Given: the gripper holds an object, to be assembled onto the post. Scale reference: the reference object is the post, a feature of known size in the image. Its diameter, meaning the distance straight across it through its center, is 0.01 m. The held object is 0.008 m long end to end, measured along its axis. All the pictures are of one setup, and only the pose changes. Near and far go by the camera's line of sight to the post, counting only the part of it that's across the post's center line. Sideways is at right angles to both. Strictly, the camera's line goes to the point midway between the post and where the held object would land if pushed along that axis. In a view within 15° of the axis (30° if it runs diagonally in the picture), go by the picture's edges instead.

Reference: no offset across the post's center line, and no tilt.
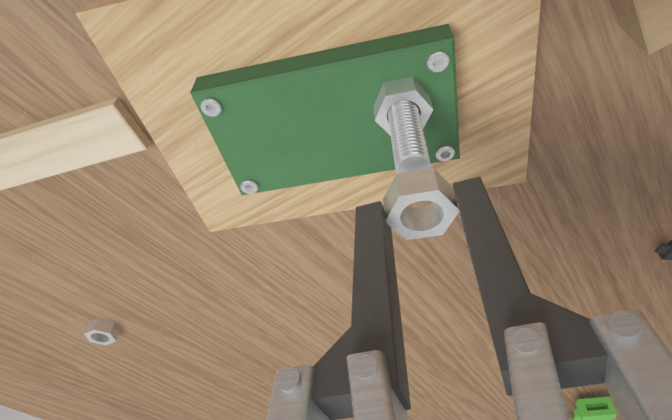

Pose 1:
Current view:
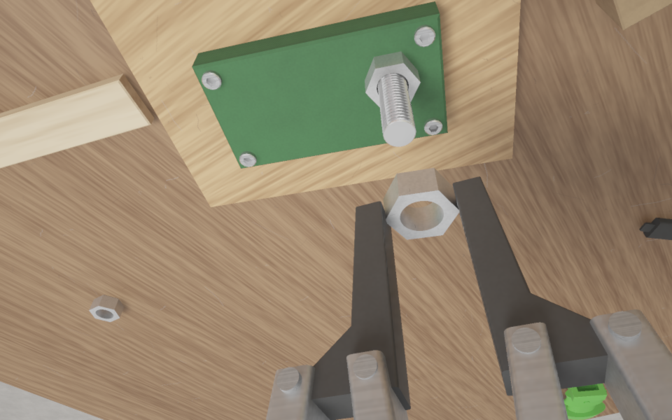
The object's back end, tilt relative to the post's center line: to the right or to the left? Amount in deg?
0.9° left

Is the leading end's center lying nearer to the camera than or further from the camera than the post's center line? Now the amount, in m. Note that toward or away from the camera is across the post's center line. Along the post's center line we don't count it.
0.0020 m further

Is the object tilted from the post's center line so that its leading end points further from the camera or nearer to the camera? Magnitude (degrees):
0.0°
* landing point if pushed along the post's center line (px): x=409, y=138

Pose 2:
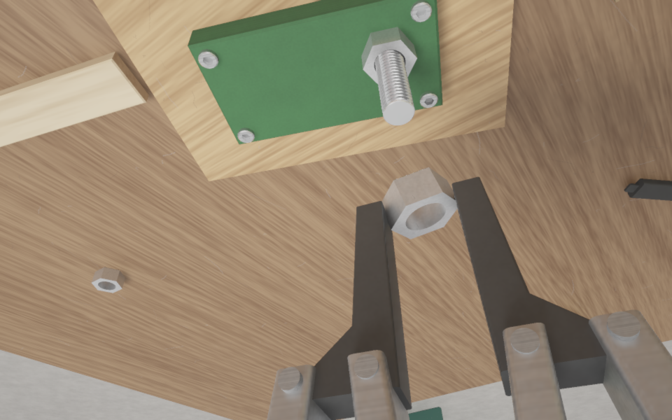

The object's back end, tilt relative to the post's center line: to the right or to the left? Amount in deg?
13.6° right

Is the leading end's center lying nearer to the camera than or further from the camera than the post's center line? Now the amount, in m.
0.0000 m

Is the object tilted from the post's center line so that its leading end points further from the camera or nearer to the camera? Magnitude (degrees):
6.5° nearer
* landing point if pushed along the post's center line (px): x=398, y=113

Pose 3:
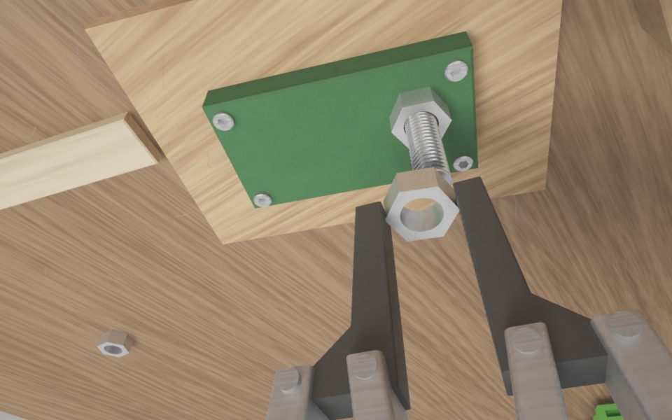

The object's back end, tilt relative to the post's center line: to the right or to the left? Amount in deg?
0.4° left

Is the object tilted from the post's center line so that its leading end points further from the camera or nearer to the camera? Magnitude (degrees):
6.5° further
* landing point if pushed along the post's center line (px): x=416, y=184

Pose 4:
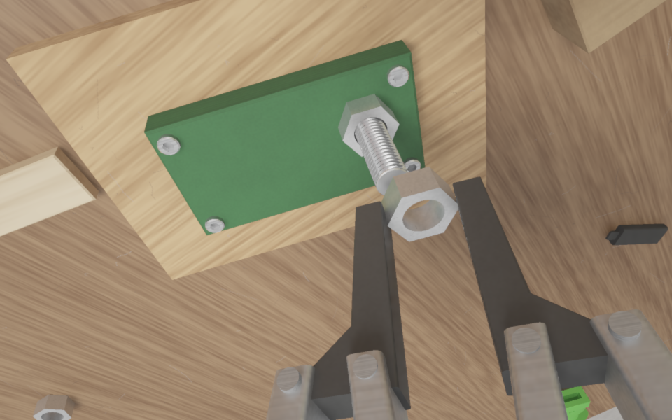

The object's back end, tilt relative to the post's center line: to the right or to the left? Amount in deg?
1.7° left

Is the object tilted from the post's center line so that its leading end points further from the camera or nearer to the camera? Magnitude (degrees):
1.0° nearer
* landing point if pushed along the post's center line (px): x=406, y=178

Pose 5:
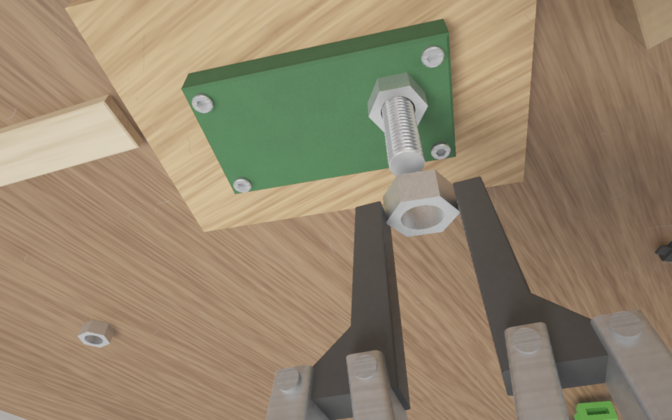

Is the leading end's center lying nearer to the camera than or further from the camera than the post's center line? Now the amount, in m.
0.0021 m further

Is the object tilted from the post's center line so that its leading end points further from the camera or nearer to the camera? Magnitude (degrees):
10.8° nearer
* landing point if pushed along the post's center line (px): x=414, y=169

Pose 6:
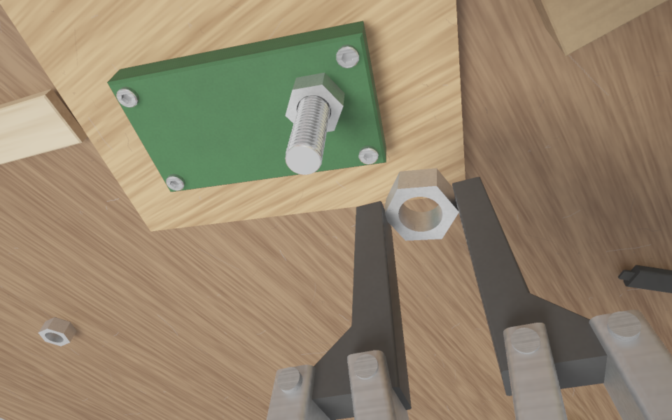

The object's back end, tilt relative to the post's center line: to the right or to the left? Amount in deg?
5.8° left

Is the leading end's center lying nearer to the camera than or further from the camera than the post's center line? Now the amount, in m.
0.0054 m further

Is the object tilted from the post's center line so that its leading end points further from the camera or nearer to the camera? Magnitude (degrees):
5.0° further
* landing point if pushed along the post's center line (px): x=419, y=182
